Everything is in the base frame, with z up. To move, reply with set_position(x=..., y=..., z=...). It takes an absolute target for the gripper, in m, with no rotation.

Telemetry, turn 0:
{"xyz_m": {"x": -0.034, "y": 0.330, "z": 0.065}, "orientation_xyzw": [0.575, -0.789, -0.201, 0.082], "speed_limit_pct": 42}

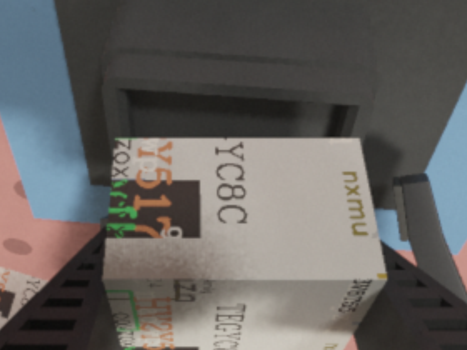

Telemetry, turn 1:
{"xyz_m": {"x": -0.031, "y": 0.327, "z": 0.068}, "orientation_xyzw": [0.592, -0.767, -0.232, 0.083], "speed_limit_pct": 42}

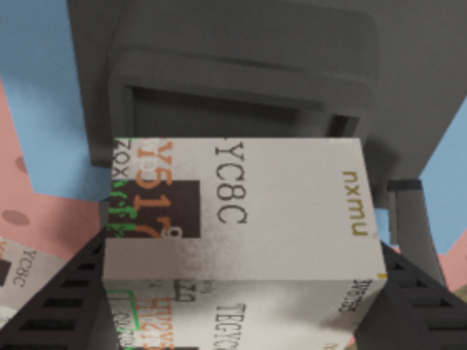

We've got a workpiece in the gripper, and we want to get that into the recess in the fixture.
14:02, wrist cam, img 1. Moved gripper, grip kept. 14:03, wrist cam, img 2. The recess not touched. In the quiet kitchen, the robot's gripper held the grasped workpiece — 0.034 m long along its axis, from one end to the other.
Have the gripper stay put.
set_position(x=-0.031, y=0.327, z=0.068)

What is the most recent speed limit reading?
42%
